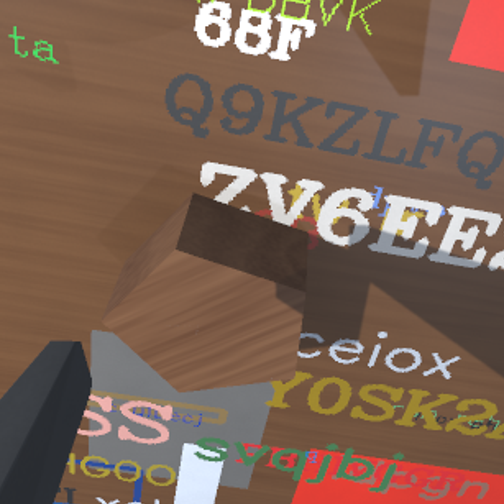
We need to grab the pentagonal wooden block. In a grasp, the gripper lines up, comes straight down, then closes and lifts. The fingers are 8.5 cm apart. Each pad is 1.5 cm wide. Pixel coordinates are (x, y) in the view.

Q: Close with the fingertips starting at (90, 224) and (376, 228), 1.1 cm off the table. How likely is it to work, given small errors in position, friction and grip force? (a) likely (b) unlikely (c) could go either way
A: b
